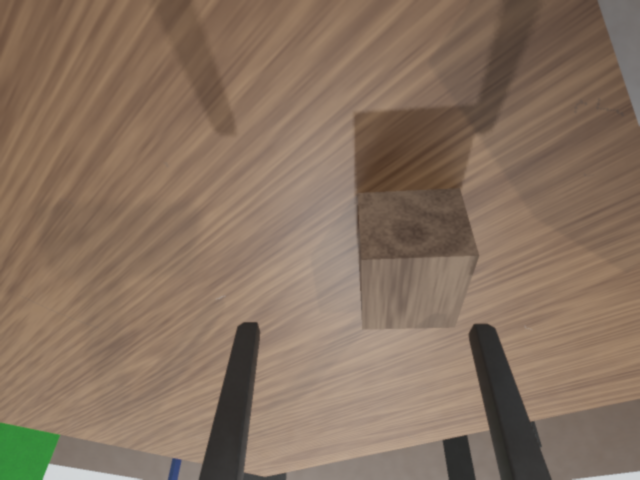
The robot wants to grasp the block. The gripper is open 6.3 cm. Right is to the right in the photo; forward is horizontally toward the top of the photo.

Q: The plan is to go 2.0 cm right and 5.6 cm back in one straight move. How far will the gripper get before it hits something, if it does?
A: All the way
